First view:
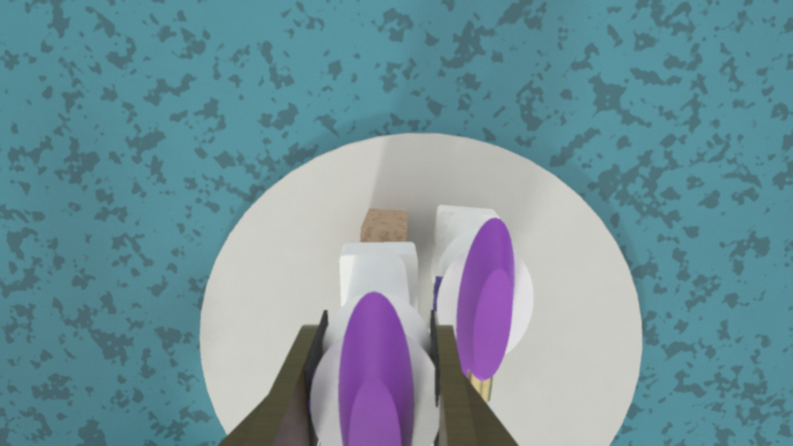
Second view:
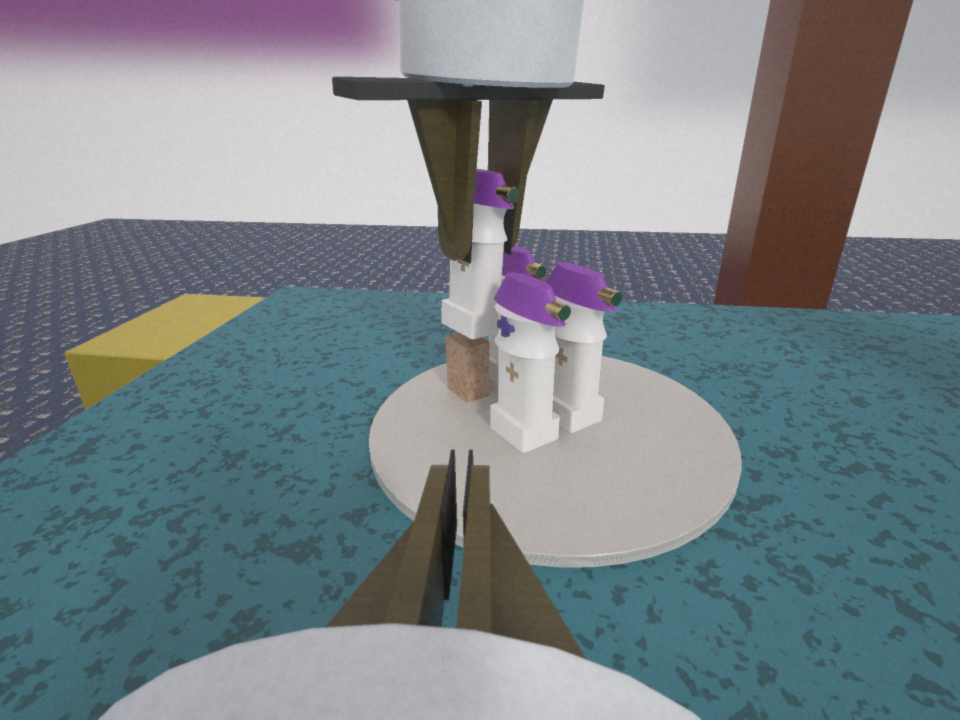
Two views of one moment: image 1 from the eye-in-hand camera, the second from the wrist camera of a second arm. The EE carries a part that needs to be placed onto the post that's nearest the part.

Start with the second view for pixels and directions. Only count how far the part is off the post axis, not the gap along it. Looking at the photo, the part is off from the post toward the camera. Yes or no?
Yes
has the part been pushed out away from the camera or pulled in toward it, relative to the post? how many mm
pulled in toward the camera, 4 mm
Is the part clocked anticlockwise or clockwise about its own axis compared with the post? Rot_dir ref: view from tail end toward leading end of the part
Anticlockwise
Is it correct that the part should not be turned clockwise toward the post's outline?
No
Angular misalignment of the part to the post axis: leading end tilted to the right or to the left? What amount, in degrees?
3 degrees left
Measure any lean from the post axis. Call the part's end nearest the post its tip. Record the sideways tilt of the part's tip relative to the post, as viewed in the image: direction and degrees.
Left, 3°
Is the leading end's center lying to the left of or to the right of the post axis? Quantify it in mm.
3 mm right
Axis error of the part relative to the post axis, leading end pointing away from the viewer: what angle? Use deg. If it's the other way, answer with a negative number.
0
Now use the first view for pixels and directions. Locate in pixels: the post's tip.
[381, 260]
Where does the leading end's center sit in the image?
[379, 284]
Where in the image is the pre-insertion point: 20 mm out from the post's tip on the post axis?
[377, 282]
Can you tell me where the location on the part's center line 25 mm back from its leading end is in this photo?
[378, 321]
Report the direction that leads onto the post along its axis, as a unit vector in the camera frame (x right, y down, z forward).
[0.03, -0.22, 0.97]
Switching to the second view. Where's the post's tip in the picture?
[467, 338]
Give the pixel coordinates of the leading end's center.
[472, 326]
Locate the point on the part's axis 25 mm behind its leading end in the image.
[475, 277]
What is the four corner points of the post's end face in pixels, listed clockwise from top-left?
[445, 335], [468, 329], [489, 341], [465, 348]
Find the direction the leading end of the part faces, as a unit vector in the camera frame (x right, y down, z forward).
[-0.05, 0.90, 0.42]
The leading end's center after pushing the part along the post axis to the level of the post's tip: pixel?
[473, 341]
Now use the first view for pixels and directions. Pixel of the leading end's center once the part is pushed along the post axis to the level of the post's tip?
[381, 275]
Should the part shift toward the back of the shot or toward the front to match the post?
Toward the front
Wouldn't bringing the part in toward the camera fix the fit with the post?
Yes
